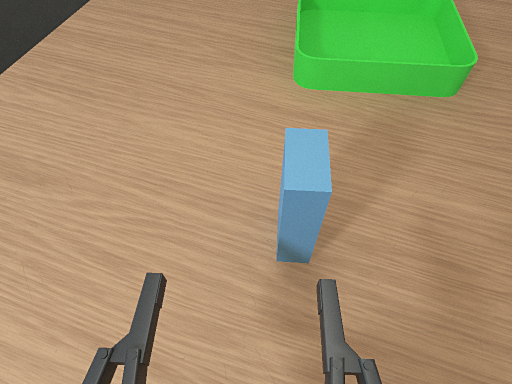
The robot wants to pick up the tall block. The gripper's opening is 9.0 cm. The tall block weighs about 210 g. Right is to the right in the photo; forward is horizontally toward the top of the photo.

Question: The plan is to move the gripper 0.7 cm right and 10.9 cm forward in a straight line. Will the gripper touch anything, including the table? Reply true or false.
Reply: true
